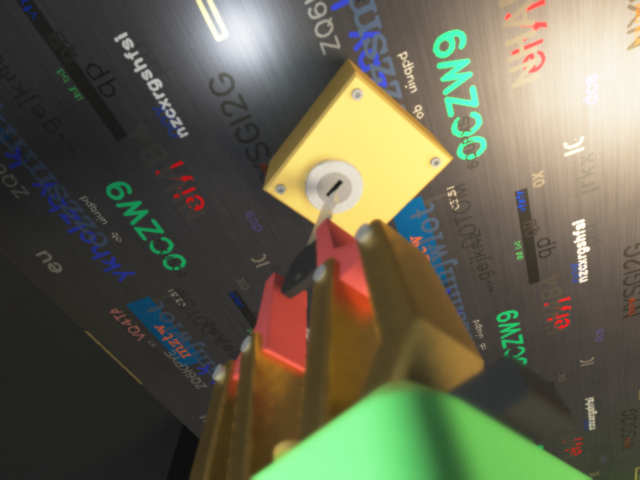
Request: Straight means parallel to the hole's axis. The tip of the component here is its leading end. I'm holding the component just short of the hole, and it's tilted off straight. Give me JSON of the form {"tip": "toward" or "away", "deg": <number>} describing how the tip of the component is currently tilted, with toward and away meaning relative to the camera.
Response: {"tip": "toward", "deg": 8}
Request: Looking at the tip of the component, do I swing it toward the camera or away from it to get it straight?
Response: Away
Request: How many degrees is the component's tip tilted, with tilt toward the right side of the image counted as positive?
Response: 17°
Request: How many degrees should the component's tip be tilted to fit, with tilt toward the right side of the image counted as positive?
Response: -17°
